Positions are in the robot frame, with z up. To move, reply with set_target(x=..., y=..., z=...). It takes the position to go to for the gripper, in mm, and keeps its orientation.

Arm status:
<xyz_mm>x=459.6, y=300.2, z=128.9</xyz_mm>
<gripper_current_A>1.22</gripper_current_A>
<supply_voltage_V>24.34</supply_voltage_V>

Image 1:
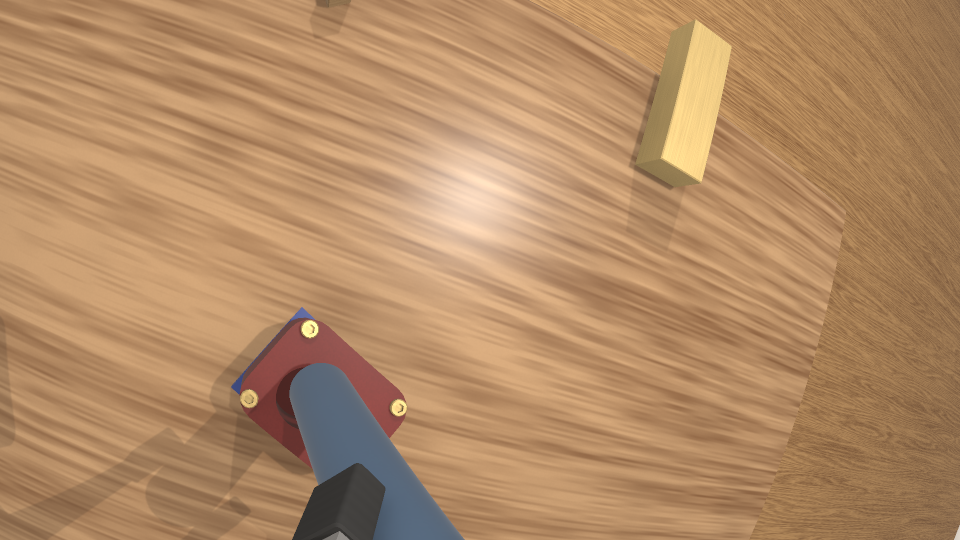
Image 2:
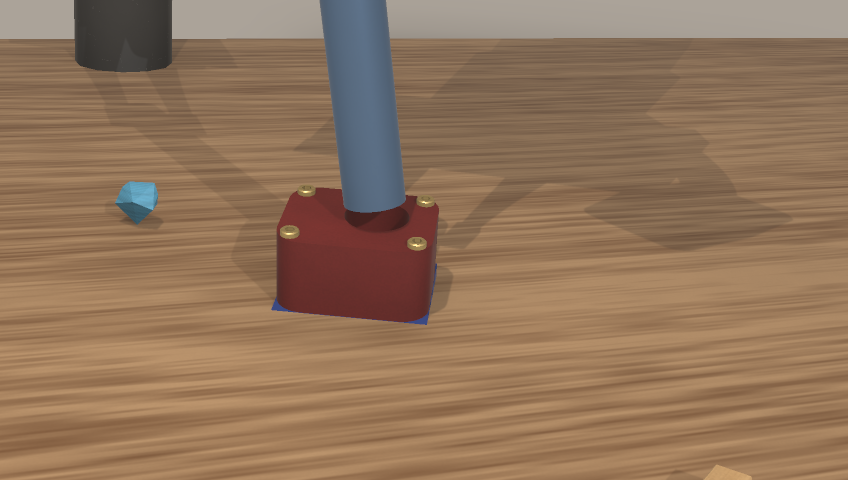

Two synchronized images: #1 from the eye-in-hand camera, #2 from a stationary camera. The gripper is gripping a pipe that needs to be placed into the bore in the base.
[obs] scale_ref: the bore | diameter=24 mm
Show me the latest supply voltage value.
24.34 V
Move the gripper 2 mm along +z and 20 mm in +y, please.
set_target(x=459.6, y=320.2, z=130.9)
